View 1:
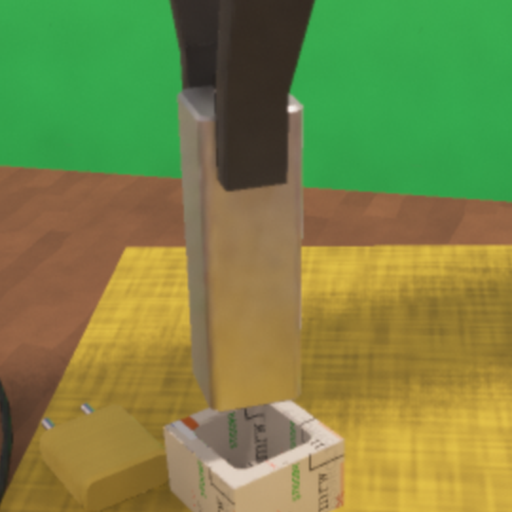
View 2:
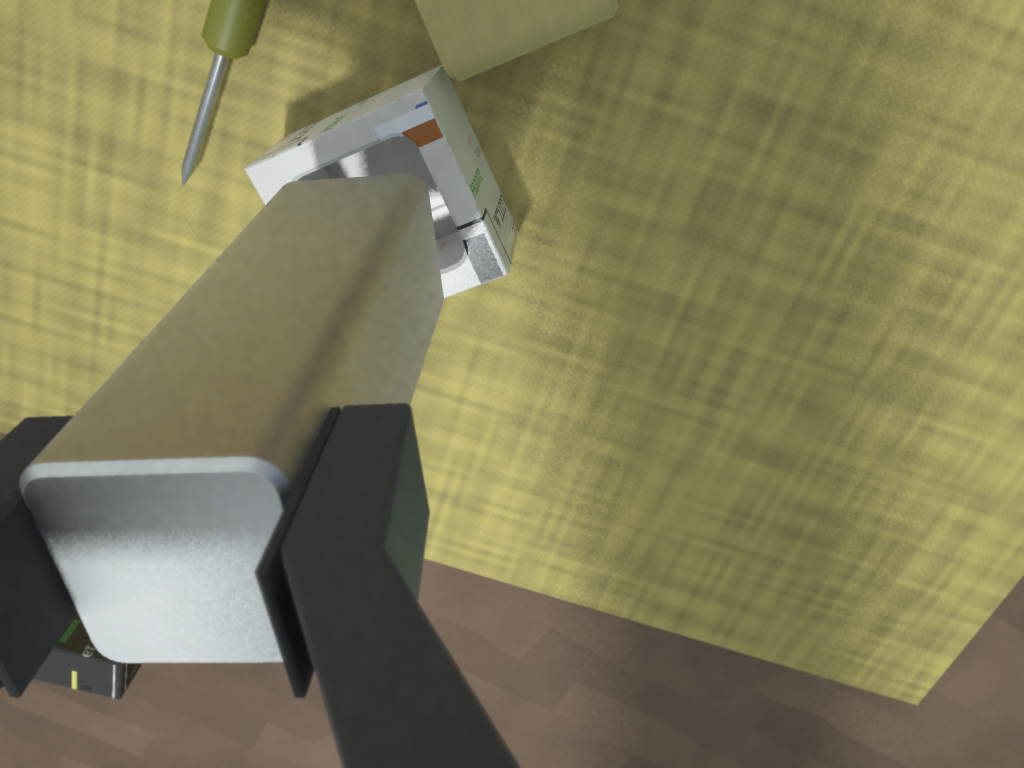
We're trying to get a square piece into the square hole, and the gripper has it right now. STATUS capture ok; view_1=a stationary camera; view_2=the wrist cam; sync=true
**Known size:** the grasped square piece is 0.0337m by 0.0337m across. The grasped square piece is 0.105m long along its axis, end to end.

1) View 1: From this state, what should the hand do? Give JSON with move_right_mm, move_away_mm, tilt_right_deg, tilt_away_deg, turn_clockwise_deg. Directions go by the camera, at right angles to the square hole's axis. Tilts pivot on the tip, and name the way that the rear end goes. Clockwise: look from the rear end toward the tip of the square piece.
{"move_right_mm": 1.4, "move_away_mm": -1.1, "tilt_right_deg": -2, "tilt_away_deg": -1, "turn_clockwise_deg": -18}
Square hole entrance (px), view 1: (251, 432)
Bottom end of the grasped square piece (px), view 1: (245, 384)
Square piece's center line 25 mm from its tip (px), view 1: (243, 324)
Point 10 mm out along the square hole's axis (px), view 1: (250, 410)
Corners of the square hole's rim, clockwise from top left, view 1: (189, 427), (263, 397), (316, 436), (239, 471)
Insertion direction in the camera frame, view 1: [0.09, 0.83, 0.56]
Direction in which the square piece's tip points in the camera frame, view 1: [0.06, 0.83, 0.55]
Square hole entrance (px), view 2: (378, 222)
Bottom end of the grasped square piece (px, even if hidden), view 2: (364, 248)
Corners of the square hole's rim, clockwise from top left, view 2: (284, 185), (408, 130), (470, 259), (351, 305)
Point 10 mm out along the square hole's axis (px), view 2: (369, 236)
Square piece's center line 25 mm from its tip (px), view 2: (337, 296)
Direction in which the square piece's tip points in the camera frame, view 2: [0.08, -0.52, 0.85]
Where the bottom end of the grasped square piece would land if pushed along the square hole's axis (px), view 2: (383, 218)
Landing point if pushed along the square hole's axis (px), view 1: (248, 430)

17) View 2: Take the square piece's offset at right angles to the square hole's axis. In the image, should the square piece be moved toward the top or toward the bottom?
Bottom

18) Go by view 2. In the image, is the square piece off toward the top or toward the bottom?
Top
